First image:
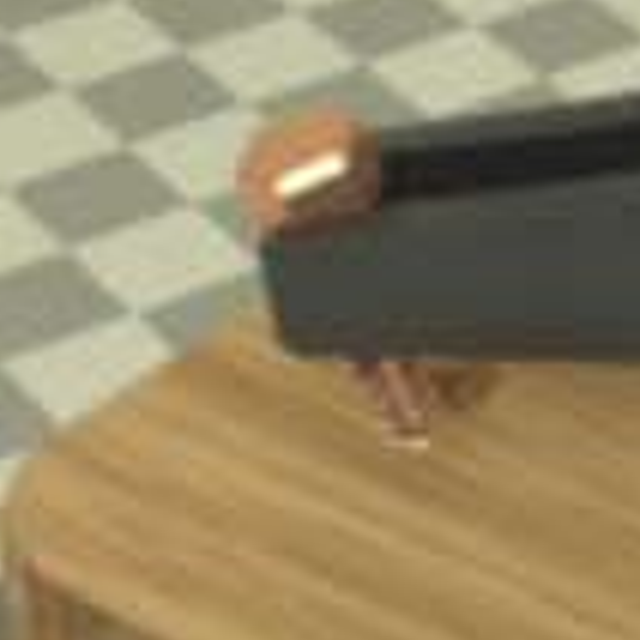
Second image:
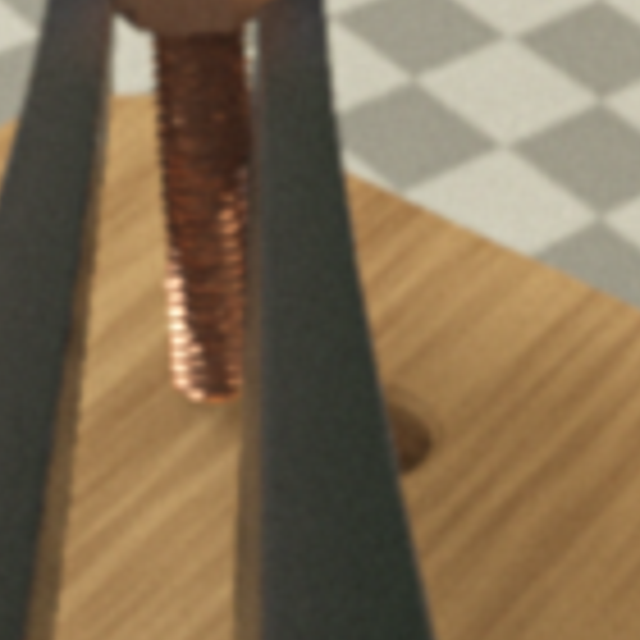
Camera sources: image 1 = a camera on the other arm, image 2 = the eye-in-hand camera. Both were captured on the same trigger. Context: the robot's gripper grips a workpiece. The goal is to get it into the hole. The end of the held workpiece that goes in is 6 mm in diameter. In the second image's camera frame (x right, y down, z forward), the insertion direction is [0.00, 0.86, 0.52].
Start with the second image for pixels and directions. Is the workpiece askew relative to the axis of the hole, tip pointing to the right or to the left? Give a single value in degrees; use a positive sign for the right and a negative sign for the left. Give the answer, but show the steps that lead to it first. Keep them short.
Tip at (220, 380)
20 mm back along its center line: (201, 79)
If it were straight, that would be at (243, 120)
The difference has a component of 49.2 px to the left
At about 17.28 px/mm, that's 49.2 / 17.28 = 2.8 mm
Its top leans asin(2.8 / 20) = 8° that way, so its tip points to the right
=> 8
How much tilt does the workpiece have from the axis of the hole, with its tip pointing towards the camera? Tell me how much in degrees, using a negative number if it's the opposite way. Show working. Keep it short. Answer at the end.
If it were straight, the workpiece would be seen about 48° from end-on
It's seen about 62° from end-on
Its top leans 62 - 48 = 14° further from the camera, so its tip points nearer to the camera
=> 14
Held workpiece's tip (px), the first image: (416, 427)
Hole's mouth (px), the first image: (451, 380)
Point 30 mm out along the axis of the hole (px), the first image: (433, 71)
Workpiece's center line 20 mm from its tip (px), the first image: (338, 244)
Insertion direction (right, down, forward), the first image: [0.00, 0.85, 0.53]
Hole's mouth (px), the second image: (374, 430)
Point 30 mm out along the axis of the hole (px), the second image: (429, 30)
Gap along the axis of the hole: 2.1 mm
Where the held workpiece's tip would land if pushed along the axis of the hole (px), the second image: (218, 404)
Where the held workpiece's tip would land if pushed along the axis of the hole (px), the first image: (417, 447)
